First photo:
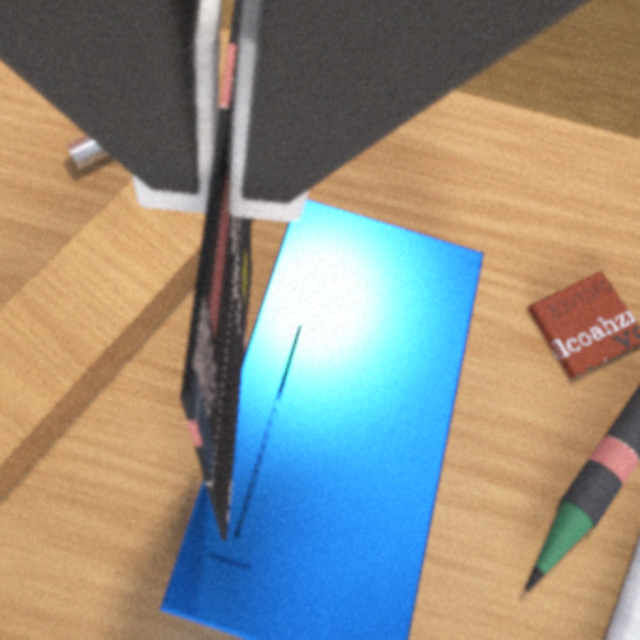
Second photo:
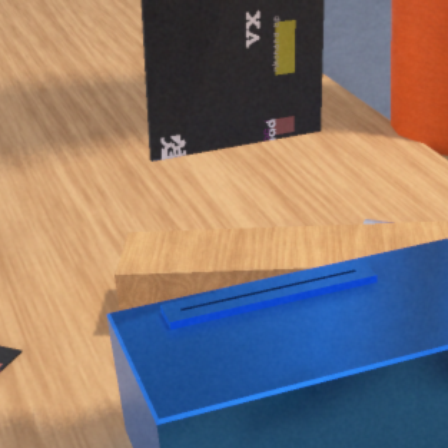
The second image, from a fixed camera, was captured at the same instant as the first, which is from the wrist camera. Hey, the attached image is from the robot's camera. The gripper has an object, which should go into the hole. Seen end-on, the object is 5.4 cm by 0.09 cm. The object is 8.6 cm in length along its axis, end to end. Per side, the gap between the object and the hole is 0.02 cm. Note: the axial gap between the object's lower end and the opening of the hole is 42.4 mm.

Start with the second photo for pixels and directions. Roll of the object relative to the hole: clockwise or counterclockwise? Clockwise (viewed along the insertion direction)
Counterclockwise

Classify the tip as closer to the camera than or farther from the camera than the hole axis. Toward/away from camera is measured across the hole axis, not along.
Farther

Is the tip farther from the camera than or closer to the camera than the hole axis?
Farther

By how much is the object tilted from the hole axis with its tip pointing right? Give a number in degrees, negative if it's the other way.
-3

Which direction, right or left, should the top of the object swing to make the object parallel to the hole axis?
Left

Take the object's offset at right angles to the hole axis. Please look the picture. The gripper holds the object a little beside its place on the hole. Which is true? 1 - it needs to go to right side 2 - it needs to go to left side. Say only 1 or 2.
1

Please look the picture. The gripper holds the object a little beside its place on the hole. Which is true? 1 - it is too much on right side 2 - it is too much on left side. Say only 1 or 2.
2

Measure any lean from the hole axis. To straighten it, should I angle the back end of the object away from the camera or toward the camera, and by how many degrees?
Toward the camera, 5 degrees
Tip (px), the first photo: (238, 394)
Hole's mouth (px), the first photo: (270, 424)
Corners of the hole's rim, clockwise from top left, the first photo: (297, 327), (302, 328), (239, 534), (234, 532)
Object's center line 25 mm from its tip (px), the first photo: (234, 350)
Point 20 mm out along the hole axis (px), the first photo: (274, 408)
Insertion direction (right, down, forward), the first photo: [-0.08, 0.45, 0.89]
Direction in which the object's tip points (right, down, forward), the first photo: [-0.04, 0.53, 0.84]
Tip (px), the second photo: (239, 145)
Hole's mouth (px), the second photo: (270, 289)
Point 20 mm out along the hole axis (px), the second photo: (267, 228)
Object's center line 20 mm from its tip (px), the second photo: (238, 71)
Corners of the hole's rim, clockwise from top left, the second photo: (183, 308), (352, 270), (353, 272), (184, 310)
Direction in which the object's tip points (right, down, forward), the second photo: [-0.02, 0.88, 0.47]
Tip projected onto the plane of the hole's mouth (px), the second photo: (249, 280)
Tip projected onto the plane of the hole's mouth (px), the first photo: (236, 430)

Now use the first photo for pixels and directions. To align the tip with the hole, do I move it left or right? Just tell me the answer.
Right

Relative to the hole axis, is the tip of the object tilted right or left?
Right

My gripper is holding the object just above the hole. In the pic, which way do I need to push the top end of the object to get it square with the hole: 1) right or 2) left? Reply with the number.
1
